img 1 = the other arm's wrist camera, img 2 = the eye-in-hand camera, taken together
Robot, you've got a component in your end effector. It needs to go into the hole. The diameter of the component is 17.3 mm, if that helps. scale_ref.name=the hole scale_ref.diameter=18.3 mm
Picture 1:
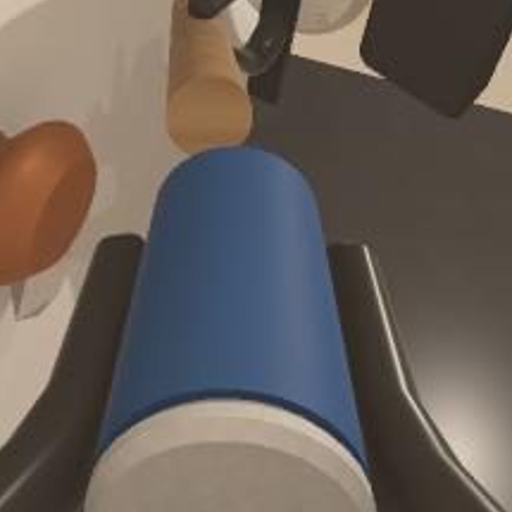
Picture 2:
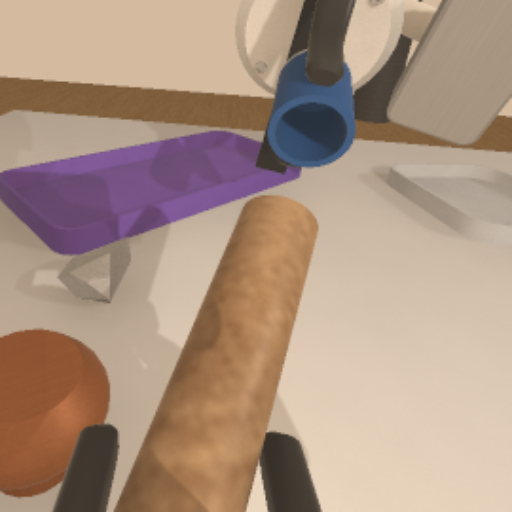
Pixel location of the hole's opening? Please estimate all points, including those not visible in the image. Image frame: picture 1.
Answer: [235, 218]
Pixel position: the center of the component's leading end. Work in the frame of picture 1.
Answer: [209, 117]
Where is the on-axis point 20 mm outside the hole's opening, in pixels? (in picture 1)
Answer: [237, 132]
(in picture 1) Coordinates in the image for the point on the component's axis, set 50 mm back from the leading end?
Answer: [199, 42]
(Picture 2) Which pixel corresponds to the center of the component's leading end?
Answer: [278, 222]
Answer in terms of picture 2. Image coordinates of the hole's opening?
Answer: [310, 133]
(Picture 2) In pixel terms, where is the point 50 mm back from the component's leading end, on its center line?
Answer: [198, 456]
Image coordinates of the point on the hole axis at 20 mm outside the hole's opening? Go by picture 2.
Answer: [307, 178]
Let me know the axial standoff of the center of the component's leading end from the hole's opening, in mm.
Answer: 31.2 mm
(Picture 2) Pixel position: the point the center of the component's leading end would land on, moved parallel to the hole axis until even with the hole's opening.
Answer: [288, 146]
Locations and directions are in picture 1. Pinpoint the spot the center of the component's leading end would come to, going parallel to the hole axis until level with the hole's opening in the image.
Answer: [195, 243]
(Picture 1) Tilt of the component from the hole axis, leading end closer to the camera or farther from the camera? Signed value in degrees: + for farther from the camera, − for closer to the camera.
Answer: -8
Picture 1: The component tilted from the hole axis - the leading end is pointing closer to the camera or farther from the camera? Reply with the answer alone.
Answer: Closer
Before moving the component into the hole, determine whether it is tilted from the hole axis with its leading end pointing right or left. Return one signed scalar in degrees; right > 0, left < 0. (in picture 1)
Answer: 7
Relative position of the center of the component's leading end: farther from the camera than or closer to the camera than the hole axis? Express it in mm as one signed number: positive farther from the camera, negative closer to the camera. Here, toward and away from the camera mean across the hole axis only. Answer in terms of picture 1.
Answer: 4.5
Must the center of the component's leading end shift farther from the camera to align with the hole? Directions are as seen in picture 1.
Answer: No
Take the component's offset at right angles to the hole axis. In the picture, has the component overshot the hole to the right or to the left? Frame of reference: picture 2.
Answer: It has overshot to the left.
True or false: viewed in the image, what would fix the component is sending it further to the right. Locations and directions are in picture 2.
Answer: True
